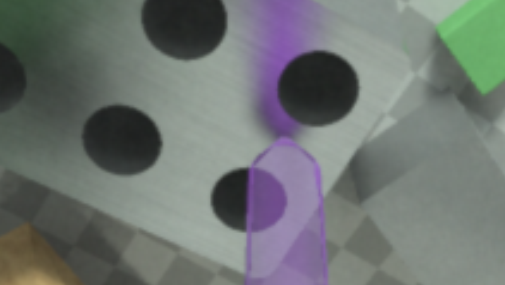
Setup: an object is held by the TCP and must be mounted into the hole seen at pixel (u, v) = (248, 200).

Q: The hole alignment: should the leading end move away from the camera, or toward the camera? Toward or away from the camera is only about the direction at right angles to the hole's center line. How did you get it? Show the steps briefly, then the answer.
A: Leading end at [284, 145], hole at [248, 200]
Gap along the axis ≈ 1.3 mm
Pushed straight in, it lands at [284, 142]
Its miss has a component of 59.1 px toward the camera
Scale that way ≈ 4.11 px/mm
Offset = 59.1 / 4.11 = 14.4 mm
Answer: away
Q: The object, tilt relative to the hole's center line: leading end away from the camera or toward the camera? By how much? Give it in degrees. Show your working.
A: If it were straight, the object would be seen about 29° from end-on
It's seen about 29° from end-on
Its back end leans 29 - 29 = 0°
Answer: 0 degrees
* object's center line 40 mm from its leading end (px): [286, 256]
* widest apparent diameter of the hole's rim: 77 px
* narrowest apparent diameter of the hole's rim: 65 px
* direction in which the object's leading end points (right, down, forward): [-0.01, -0.65, 0.76]
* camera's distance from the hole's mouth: 23.1 cm
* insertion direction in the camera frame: [-0.01, -0.65, 0.76]
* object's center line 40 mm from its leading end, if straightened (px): [286, 256]
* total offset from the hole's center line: 16.2 mm
